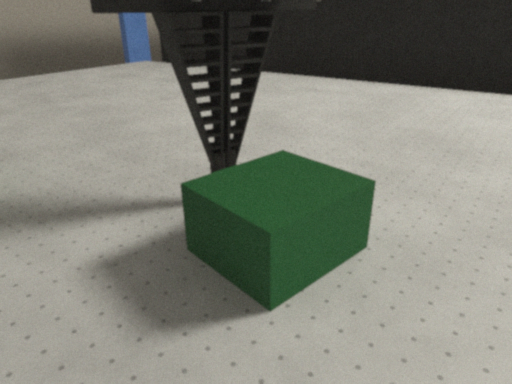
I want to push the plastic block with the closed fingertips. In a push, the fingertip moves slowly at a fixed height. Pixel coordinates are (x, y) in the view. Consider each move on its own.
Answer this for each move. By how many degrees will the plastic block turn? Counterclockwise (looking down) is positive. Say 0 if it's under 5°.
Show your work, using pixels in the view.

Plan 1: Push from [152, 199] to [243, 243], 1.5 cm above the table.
Center of mass: [277, 216]
Looking along the push, its line passes 2.4 cm right of the center of mass.
Pushing on the right turns it counterclockwise.
Answer: 36

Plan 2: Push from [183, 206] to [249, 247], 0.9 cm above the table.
Center of mass: [277, 216]
Looking along the push, its line passes 1.8 cm right of the center of mass.
Pushing on the right turns it counterclockwise.
Answer: 23

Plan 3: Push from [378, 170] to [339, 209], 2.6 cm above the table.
Center of mass: [277, 216]
Looking along the push, its line passes 2.7 cm left of the center of mass.
Pushing on the left turns it clockwise.
Answer: -31
